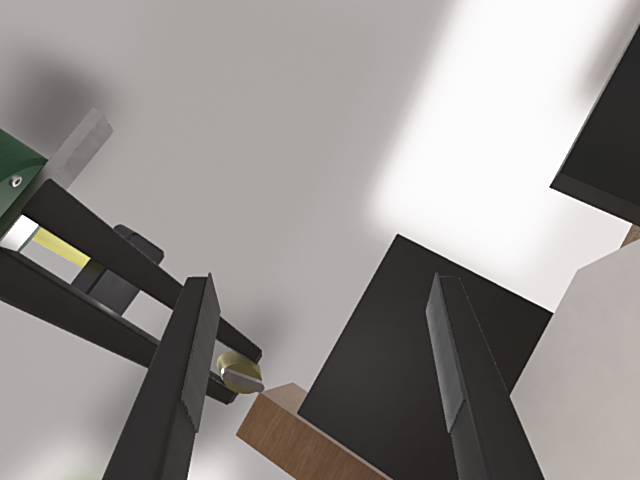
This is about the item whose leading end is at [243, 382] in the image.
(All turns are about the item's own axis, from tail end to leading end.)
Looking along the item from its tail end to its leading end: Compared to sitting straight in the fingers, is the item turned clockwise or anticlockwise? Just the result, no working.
Clockwise
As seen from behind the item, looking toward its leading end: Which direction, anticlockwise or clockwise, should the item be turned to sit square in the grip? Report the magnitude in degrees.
Anticlockwise, 12°
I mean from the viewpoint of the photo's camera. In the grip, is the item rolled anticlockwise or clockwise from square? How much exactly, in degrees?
Anticlockwise, 12°
